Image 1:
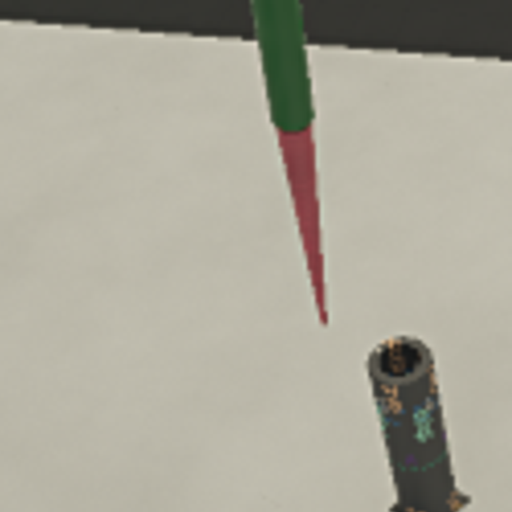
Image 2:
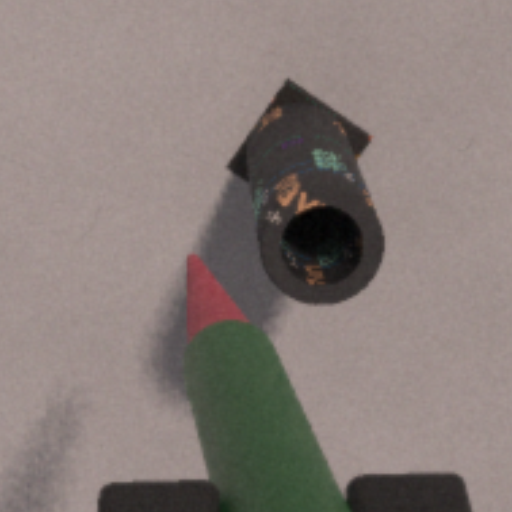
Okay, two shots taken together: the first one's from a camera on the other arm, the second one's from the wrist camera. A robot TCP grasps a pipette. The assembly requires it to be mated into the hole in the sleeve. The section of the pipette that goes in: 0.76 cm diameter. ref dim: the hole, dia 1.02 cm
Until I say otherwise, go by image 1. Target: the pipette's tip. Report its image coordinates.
(324, 323)
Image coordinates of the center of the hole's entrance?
(399, 360)
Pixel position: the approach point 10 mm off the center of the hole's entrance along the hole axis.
(393, 330)
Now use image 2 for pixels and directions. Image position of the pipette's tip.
(192, 260)
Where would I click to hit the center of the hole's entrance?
(322, 245)
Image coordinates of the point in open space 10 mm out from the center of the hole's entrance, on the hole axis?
(327, 266)
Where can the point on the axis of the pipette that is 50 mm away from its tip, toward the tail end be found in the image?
(226, 356)
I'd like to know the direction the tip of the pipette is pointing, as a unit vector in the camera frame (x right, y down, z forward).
[-0.10, -0.18, 0.98]
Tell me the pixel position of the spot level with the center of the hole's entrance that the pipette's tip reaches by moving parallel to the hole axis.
(192, 236)
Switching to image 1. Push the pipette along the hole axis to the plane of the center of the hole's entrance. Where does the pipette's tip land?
(333, 357)
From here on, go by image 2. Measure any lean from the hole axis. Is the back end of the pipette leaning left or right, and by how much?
Right, 3°
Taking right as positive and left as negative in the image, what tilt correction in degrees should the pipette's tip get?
3°
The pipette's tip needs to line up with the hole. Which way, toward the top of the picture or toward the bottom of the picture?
down
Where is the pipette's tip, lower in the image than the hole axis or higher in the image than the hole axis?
higher
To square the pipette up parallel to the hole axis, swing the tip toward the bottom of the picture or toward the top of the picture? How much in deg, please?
up, 4°
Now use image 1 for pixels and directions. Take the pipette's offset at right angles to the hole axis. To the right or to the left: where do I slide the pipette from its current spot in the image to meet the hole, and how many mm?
To the right, 15 mm
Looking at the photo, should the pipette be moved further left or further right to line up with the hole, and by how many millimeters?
Further right, 15 mm
